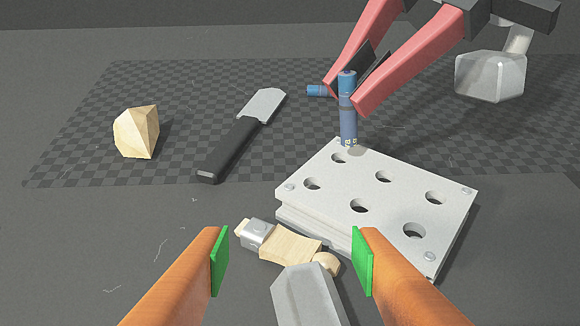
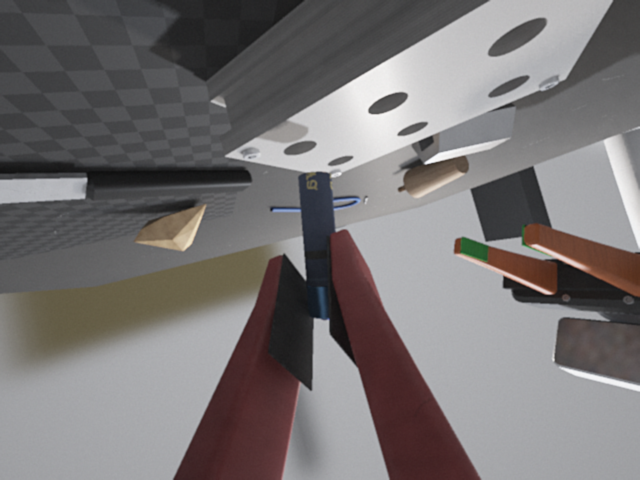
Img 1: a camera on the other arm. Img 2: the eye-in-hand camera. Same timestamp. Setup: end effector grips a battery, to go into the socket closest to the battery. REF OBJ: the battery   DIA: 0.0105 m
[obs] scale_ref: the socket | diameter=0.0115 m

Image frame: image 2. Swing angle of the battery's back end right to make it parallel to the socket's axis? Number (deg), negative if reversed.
11
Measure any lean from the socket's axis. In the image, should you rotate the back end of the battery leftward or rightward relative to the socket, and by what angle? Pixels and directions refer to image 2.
Rightward, 11°
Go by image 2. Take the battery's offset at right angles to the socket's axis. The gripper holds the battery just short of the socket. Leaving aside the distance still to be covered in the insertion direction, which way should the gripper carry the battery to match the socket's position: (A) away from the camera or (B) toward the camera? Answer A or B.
A
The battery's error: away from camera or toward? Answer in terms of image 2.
Toward the camera.
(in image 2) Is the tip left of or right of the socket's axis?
right
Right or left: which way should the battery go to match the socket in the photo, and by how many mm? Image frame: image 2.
Left, 2 mm
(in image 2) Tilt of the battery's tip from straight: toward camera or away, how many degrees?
Toward, 2°
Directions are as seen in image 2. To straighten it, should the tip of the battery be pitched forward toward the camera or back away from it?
The tip should be pitched back away from the camera.
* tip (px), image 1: (349, 143)
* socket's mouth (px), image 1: (340, 157)
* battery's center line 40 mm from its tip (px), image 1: (347, 79)
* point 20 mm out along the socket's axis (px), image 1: (343, 130)
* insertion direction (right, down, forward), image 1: [-0.01, 0.79, 0.62]
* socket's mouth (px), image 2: (300, 148)
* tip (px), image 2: (314, 174)
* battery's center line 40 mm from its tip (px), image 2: (324, 302)
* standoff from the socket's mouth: 0.011 m
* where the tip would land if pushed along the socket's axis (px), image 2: (305, 142)
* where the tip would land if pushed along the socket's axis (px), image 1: (347, 158)
